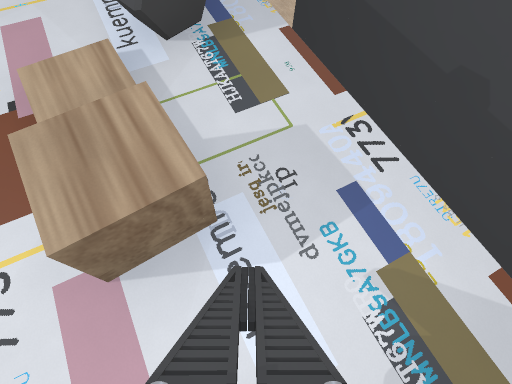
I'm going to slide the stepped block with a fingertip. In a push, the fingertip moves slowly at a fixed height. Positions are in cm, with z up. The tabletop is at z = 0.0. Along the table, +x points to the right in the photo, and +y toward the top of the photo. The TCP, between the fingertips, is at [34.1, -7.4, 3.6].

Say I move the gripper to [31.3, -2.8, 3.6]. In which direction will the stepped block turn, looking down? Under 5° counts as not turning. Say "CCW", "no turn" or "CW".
CCW

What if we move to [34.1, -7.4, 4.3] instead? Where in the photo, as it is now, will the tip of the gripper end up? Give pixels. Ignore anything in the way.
[248, 267]

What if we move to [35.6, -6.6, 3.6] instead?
[288, 249]

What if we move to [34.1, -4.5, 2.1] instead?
[248, 213]

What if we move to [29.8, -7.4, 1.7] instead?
[146, 280]

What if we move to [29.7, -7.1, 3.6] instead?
[130, 262]
